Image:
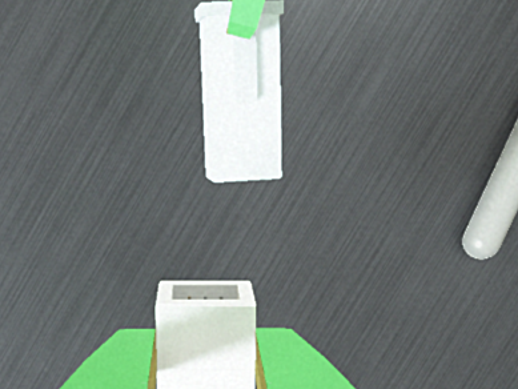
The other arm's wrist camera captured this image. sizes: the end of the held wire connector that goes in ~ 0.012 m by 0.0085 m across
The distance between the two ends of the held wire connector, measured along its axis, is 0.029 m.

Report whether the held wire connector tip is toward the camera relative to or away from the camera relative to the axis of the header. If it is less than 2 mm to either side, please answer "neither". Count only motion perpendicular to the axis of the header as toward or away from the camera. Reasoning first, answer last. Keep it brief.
Leading end at [242, 178], header at [205, 291]
Gap along the axis ≈ 21.1 mm
Pushed straight in, it lands at [241, 291]
Its miss has a component of 1.0 px away from the camera
Scale that way ≈ 1.66 px/mm
Offset = 1.0 / 1.66 = 0.6 mm
Answer: neither

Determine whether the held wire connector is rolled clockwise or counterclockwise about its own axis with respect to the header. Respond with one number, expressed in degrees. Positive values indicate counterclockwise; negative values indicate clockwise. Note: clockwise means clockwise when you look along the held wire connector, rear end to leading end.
7

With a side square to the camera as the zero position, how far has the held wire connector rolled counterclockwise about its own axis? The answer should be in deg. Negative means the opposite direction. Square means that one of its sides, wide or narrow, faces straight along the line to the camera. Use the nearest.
10

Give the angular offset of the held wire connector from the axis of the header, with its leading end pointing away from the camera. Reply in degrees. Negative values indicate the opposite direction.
-4

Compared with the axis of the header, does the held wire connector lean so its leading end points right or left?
Right

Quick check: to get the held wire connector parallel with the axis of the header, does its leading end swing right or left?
Left

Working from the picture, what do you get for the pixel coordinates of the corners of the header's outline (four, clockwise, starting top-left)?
[172, 284], [237, 284], [240, 299], [170, 299]

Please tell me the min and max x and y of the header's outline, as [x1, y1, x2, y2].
[170, 284, 240, 299]

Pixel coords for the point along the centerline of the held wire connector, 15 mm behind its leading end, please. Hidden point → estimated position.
[240, 90]

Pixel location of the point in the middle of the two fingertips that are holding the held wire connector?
[236, 37]

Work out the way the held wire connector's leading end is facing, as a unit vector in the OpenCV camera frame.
[0.04, 0.97, 0.25]

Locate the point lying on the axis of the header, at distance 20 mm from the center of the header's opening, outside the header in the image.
[205, 184]

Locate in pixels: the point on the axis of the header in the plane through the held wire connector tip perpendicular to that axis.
[205, 178]
